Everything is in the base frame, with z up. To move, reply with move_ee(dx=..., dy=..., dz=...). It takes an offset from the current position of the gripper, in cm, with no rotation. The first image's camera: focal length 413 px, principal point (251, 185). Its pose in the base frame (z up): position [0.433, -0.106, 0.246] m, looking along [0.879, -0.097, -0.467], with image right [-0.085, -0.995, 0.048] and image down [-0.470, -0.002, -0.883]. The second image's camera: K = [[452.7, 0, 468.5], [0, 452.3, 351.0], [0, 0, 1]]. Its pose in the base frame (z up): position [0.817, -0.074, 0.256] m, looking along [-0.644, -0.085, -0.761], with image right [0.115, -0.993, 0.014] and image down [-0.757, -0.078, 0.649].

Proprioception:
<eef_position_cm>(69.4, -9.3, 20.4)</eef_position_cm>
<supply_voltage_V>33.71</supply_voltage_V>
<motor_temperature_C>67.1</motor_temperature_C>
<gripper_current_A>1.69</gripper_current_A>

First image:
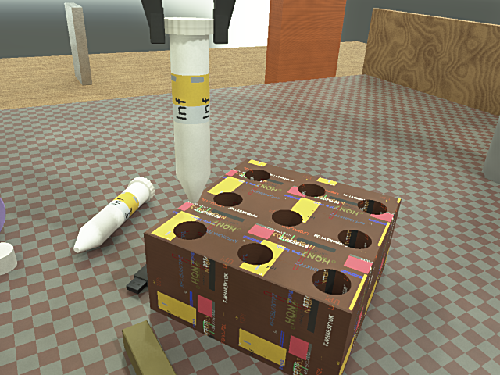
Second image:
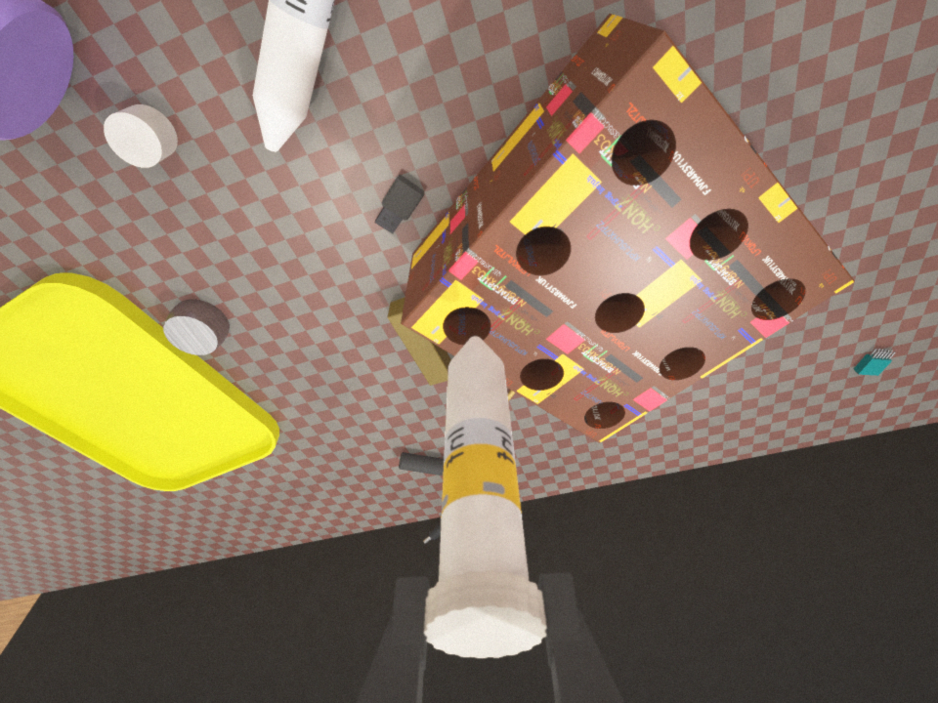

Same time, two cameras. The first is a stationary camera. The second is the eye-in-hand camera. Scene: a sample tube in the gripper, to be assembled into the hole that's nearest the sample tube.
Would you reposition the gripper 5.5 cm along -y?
move_ee(dx=0.0, dy=-5.5, dz=0.0)
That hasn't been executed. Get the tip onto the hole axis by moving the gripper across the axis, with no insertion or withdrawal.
move_ee(dx=-0.7, dy=0.3, dz=0.0)
